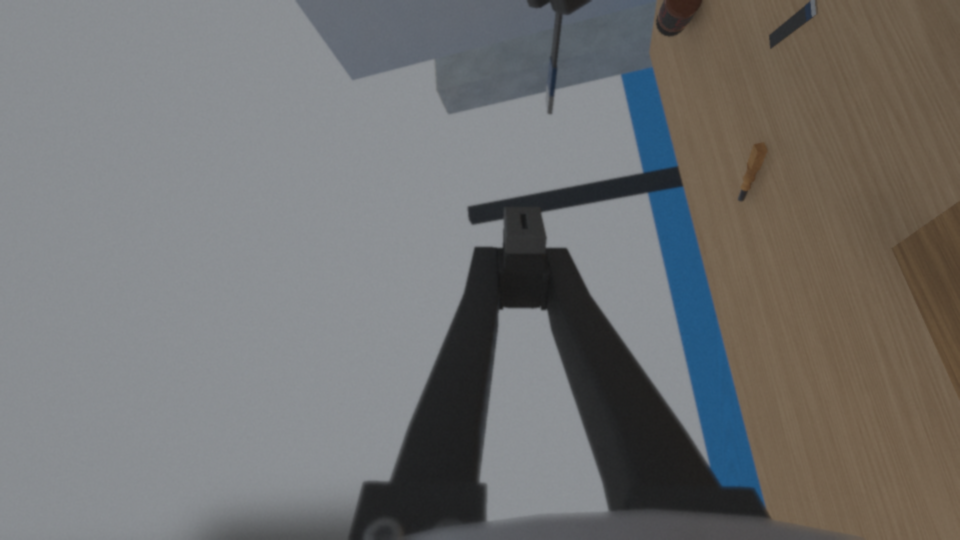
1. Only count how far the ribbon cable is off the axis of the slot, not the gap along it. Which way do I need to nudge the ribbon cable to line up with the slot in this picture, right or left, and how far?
Left, 4 mm

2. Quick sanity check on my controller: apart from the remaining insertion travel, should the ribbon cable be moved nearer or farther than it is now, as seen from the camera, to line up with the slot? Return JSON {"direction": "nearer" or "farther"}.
{"direction": "nearer"}

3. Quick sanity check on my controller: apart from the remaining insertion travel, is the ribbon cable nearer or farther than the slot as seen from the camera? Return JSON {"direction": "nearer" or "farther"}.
{"direction": "farther"}

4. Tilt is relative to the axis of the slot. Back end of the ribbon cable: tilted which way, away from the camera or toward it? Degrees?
Toward the camera, 8°

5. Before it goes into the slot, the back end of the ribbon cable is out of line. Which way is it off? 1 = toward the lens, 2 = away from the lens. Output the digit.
1
